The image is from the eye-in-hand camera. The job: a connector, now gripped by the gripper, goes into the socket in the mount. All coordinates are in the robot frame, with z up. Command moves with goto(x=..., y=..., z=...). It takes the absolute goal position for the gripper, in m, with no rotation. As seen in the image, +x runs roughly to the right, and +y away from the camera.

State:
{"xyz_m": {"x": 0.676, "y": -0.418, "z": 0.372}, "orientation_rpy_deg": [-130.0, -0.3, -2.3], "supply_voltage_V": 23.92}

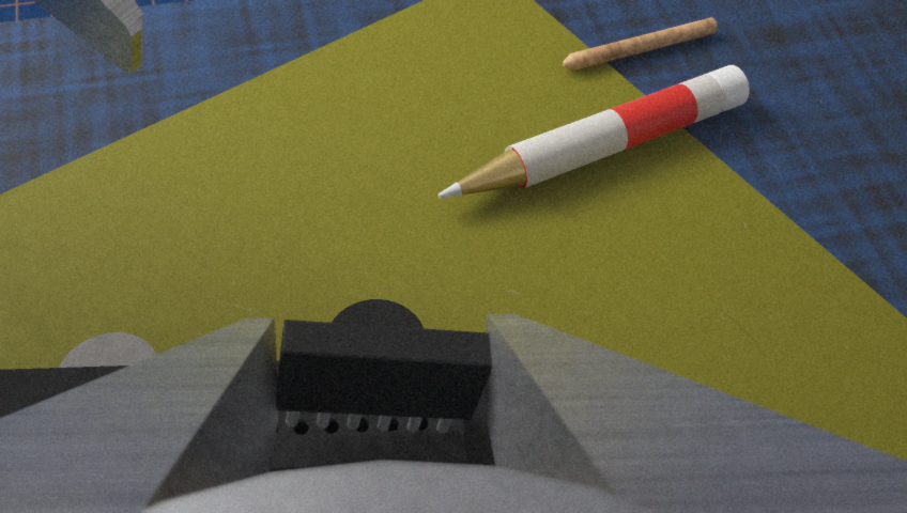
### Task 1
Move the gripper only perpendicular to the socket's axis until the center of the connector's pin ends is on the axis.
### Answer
goto(x=0.672, y=-0.417, z=0.372)
